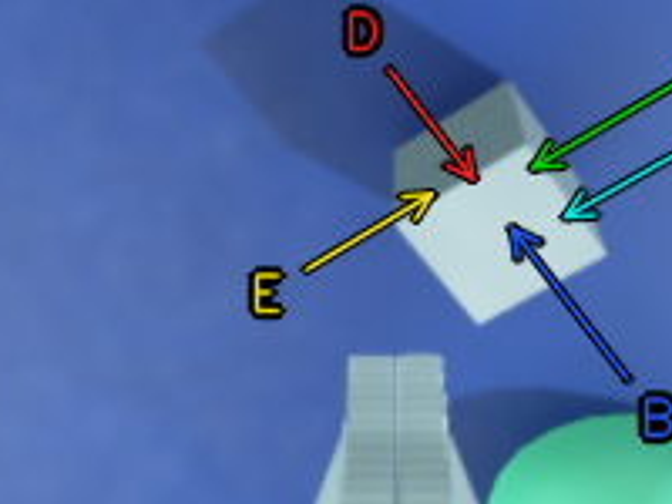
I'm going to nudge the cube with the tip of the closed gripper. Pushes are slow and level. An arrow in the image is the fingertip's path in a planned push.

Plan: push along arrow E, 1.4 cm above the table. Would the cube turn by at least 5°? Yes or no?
Yes

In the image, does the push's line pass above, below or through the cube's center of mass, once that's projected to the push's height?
Above it

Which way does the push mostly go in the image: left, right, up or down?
right

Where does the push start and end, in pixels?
From [305, 270] to [431, 194]
